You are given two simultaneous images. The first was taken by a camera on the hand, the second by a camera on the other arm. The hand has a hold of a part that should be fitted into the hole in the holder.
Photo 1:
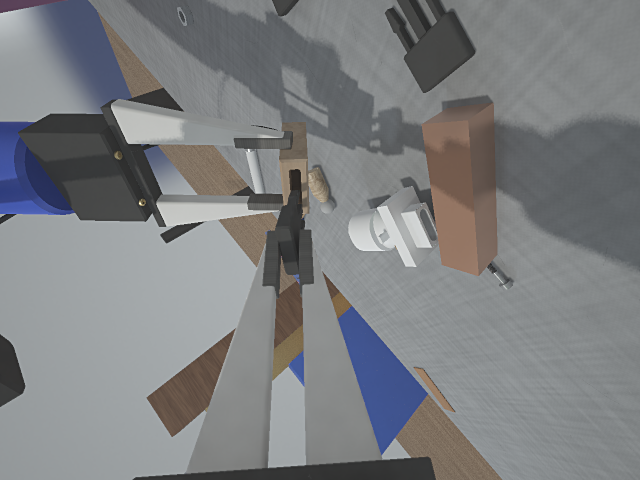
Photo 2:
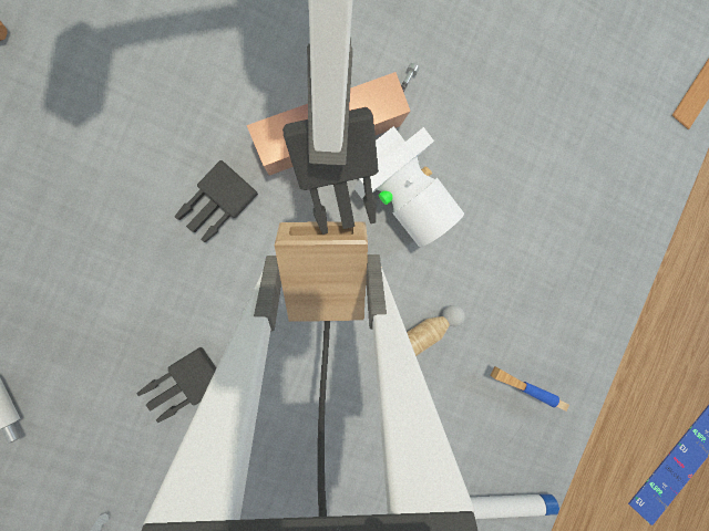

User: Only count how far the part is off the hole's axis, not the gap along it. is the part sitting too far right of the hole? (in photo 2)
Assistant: yes

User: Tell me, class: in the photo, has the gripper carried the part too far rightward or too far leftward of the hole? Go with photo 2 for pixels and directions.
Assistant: It has carried it too far rightward.

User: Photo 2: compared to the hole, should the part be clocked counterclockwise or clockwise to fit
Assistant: clockwise

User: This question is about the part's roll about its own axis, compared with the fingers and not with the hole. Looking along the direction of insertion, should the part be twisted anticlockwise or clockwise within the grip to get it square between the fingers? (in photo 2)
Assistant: clockwise

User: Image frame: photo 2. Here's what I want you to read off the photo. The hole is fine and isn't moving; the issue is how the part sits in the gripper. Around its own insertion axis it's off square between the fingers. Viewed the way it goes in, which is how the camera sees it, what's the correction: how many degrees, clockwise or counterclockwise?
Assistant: 7 degrees clockwise

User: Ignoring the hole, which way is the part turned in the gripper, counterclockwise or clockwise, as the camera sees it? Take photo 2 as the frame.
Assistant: It's turned counterclockwise in the gripper.

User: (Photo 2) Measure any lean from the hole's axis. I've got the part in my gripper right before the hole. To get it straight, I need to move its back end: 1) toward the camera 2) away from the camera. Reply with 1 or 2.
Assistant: 2

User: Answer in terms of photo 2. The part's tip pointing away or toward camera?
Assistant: away

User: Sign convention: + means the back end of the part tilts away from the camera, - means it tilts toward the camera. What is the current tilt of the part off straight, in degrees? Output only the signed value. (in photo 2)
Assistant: -6

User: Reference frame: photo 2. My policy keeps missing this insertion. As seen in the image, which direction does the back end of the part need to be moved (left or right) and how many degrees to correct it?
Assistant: Right, 9 degrees

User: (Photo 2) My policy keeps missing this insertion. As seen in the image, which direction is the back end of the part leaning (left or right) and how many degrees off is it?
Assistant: Left, 9 degrees

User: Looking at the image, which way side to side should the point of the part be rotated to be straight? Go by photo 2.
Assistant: Left
